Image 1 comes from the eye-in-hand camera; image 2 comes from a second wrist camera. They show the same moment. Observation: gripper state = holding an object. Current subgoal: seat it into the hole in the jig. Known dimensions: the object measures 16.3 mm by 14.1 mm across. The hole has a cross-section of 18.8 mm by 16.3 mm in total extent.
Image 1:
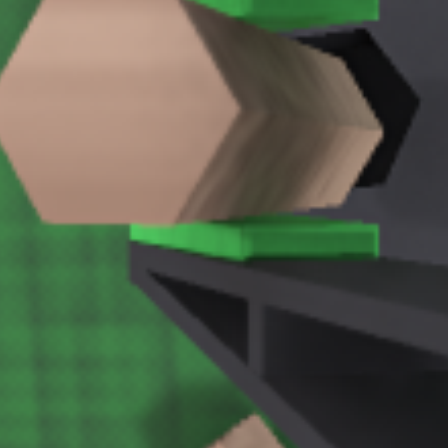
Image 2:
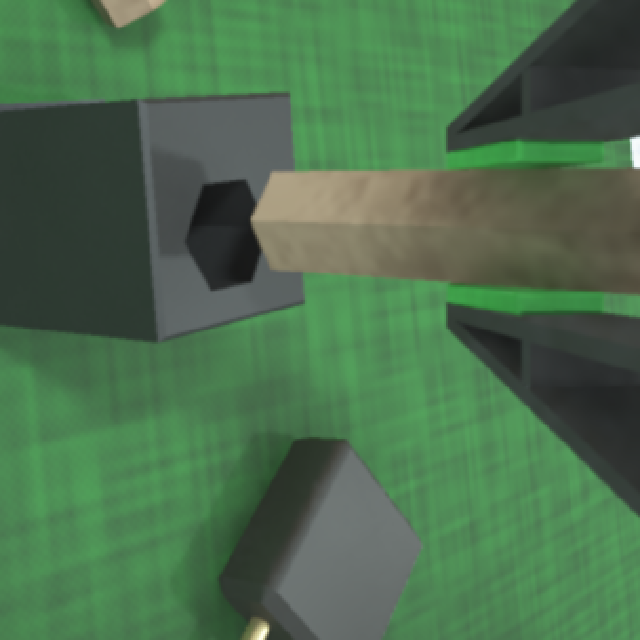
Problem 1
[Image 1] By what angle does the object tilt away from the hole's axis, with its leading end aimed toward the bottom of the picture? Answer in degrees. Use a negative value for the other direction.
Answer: 1

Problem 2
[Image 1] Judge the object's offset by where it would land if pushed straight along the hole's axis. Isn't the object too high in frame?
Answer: No

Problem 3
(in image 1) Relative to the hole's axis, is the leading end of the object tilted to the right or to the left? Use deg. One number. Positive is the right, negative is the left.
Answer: -4

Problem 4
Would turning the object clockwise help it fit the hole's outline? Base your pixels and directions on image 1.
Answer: No.
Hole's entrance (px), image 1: x=329, y=111
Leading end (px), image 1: x=298, y=131
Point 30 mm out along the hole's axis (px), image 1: x=257, y=106
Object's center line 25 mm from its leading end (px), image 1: x=250, y=126
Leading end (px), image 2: x=291, y=220
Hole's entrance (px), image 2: x=228, y=234
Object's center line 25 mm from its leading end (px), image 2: x=427, y=224
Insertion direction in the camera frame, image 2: [-0.77, -0.01, 0.64]
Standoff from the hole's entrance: 12.4 mm
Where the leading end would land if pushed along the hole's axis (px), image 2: x=230, y=220
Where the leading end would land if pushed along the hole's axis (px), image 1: x=326, y=132
